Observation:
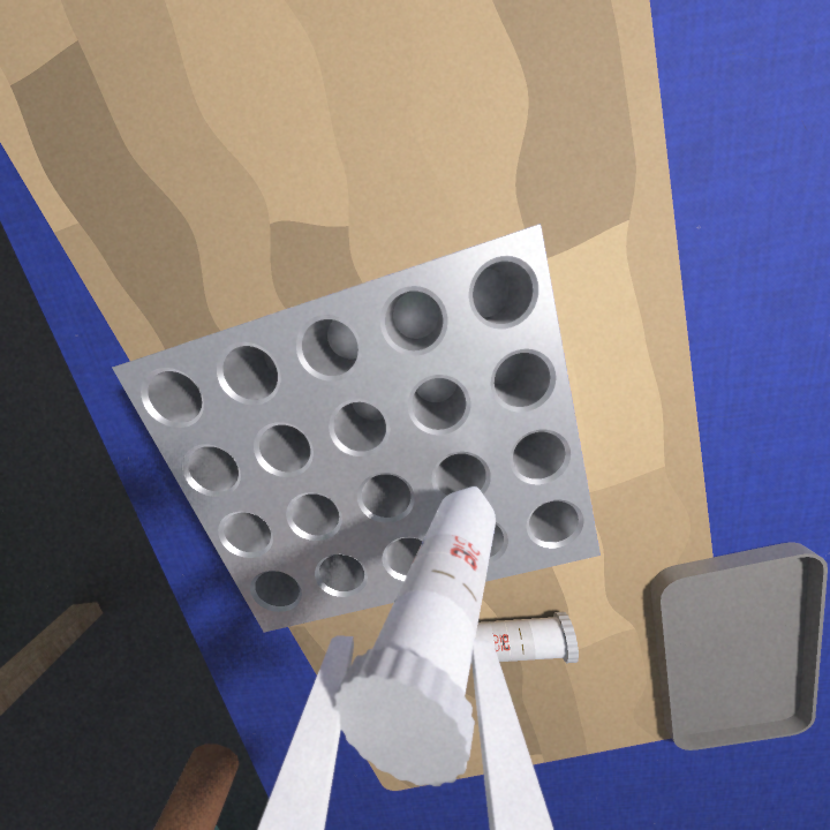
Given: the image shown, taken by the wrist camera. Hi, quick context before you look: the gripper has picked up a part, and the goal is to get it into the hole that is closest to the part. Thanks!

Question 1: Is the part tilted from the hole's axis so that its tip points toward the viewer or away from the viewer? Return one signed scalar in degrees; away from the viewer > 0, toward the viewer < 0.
5

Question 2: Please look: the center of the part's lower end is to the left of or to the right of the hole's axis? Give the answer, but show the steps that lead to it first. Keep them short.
Tip at (474, 492), hole at (461, 478)
Gap along the axis ≈ 6.5 mm
Pushed straight in, it lands at (472, 485)
Its miss has a component of 9.5 px to the right
Scale that way ≈ 1.96 px/mm
Offset = 9.5 / 1.96 = 4.8 mm
Answer: right

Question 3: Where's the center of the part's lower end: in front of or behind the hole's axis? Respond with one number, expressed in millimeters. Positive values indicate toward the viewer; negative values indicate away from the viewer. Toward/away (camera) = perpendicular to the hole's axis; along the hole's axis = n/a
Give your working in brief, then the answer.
Tip at (474, 492), hole at (461, 478)
Gap along the axis ≈ 6.5 mm
Pushed straight in, it lands at (472, 485)
Its miss has a component of 9.4 px away from the viewer
Scale that way ≈ 1.73 px/mm
Offset = 9.4 / 1.73 = 5.4 mm
Answer: -5.4

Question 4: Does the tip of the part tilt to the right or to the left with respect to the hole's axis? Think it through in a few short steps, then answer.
Tip at (474, 492)
50 mm back along its center line: (453, 556)
If it were straight, that would be at (492, 562)
The difference has a component of 36.4 px to the left
At about 2.71 px/mm, that's 36.4 / 2.71 = 13.4 mm
Its tail end leans asin(13.4 / 50) = 16° that way, so its tip points to the right
Answer: right

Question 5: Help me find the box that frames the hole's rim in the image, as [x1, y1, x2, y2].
[435, 455, 486, 500]

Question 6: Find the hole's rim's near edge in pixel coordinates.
(455, 455)

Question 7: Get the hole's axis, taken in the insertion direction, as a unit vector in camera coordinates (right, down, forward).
[0.02, -0.32, 0.95]

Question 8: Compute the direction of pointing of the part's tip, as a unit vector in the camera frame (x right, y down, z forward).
[0.30, -0.28, 0.91]

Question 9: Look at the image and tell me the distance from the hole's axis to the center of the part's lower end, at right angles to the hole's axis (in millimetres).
7.3 mm
